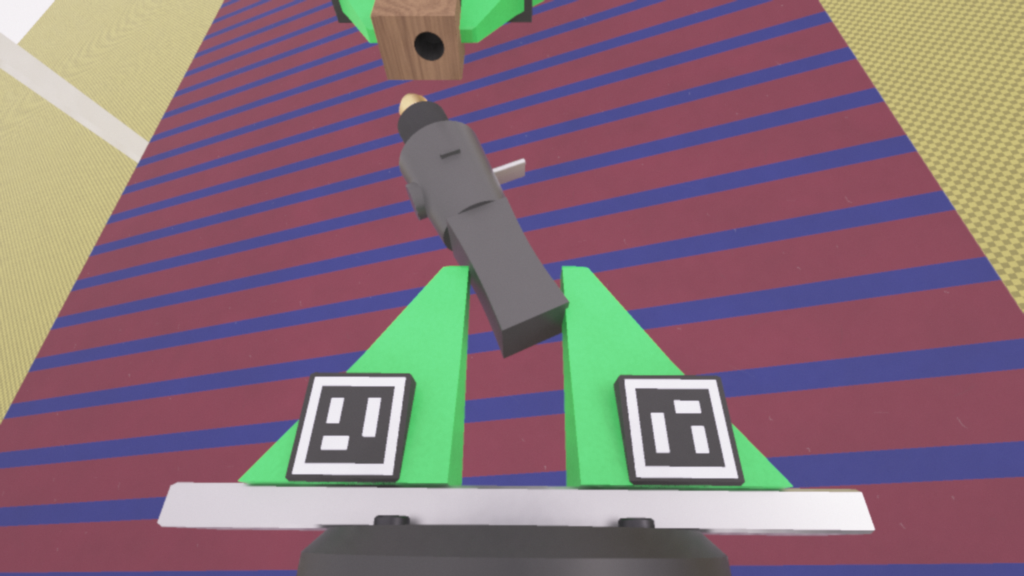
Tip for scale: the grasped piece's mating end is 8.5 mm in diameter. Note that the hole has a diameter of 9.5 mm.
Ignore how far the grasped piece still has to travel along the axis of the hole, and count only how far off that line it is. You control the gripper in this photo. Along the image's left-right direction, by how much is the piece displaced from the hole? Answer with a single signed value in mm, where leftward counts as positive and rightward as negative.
+2.4 mm
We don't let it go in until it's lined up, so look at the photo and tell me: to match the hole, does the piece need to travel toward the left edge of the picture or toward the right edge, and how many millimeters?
Toward the right edge, 2.4 mm
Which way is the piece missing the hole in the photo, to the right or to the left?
It's missing it to the left.
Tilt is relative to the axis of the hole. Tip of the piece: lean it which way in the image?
Right
